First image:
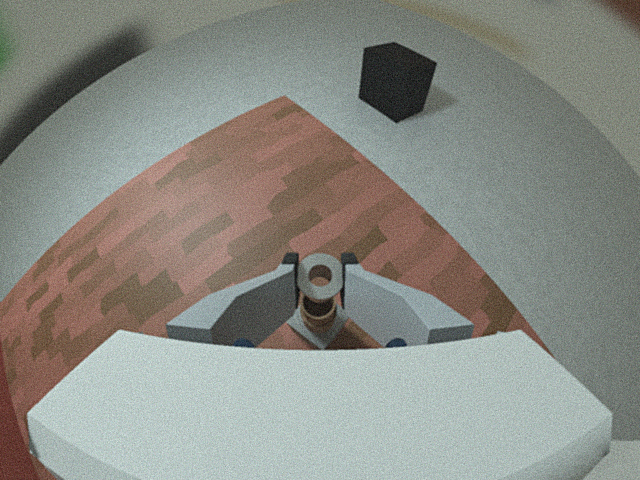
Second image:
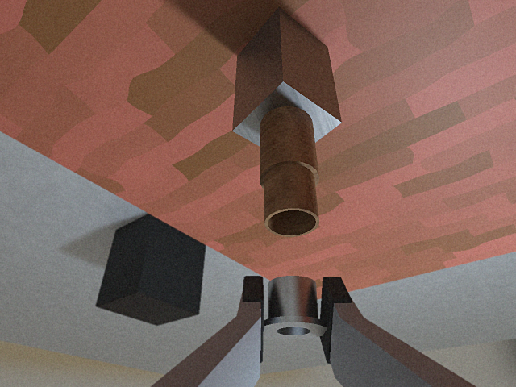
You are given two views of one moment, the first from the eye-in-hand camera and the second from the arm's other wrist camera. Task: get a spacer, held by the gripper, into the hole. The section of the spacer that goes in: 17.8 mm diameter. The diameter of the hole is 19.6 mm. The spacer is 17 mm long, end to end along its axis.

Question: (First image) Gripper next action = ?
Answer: Tilt the spacer's tail end 2° toward the bottom of the picture, pivoting on its leading end. Shift the spacer 1.0 mm to the left and 1.8 mm toward the bottom of the picture. Then guide it straight in.
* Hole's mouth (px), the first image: [318, 301]
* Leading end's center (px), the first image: [319, 287]
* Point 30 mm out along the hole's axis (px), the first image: [317, 287]
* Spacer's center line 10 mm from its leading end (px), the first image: [320, 280]
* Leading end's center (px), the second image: [292, 284]
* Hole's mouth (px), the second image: [291, 223]
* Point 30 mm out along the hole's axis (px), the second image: [295, 294]
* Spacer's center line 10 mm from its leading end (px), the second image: [292, 311]
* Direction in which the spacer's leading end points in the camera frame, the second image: [0.02, -0.83, 0.55]
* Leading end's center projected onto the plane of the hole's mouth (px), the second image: [289, 225]
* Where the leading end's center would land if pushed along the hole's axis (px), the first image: [319, 298]
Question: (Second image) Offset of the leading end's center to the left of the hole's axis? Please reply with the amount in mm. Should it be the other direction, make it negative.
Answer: 1.2
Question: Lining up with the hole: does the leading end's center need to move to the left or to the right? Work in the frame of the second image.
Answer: Right
